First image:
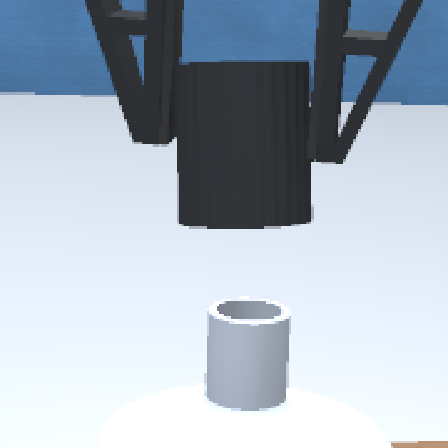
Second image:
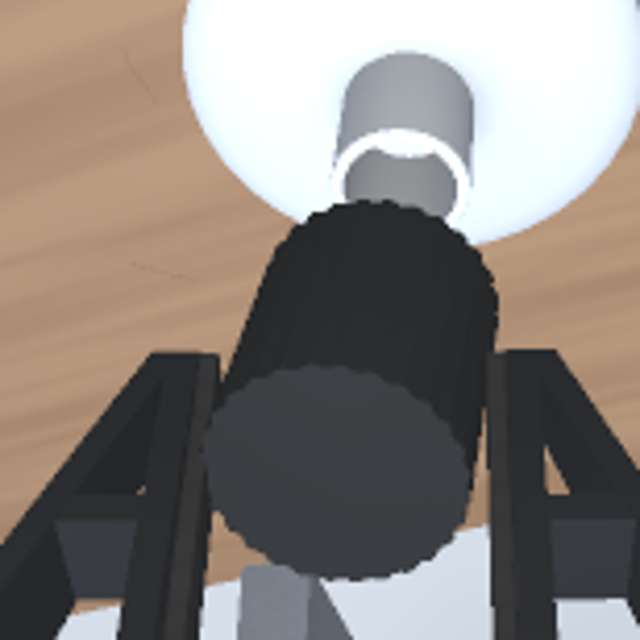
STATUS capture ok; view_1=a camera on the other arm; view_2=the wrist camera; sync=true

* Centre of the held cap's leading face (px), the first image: (245,221)
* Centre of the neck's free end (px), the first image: (249,309)
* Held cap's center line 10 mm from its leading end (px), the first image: (243,141)
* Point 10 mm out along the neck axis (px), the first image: (252,233)
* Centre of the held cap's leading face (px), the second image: (380,303)
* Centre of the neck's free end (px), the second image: (400,189)
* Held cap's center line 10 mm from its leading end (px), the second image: (358,385)
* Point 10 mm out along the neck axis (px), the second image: (392,271)
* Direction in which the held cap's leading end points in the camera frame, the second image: [0.08, -0.60, 0.80]
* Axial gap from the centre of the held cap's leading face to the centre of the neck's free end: 11.8 mm
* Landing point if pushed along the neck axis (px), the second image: (390,205)
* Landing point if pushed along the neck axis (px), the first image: (241,312)
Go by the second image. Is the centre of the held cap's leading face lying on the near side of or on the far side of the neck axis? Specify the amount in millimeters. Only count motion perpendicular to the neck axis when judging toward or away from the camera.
1.5 mm to the far side
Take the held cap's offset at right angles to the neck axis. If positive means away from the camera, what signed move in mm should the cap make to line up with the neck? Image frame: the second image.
-1.5 mm
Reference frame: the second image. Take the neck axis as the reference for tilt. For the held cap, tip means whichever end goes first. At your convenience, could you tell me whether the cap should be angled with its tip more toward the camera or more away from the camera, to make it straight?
Toward
